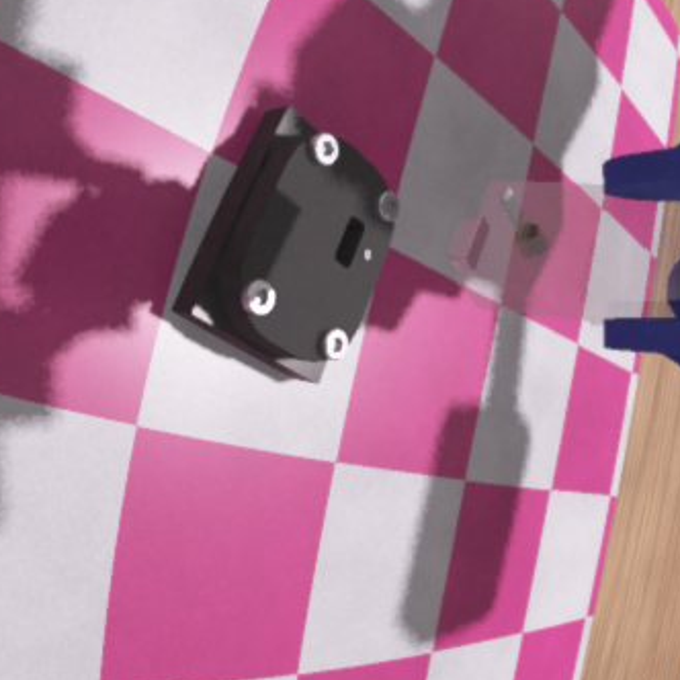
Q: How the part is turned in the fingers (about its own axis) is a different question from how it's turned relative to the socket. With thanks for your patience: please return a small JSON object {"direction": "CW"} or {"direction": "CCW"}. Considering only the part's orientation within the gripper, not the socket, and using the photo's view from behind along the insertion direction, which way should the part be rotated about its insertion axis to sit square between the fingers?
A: {"direction": "CCW"}

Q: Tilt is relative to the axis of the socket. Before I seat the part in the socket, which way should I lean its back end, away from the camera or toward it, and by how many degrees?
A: Toward the camera, by 6.6 degrees.

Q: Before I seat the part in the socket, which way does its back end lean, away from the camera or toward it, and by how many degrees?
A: Away from the camera, by 6.6 degrees.

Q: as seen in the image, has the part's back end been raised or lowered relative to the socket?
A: it's been lowered.

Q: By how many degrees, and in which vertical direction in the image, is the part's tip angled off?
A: 3.3° up

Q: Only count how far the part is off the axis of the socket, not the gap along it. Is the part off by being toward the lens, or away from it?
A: Toward the lens, 1.9 mm.

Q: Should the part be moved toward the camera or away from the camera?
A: away from the camera

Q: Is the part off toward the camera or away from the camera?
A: toward the camera
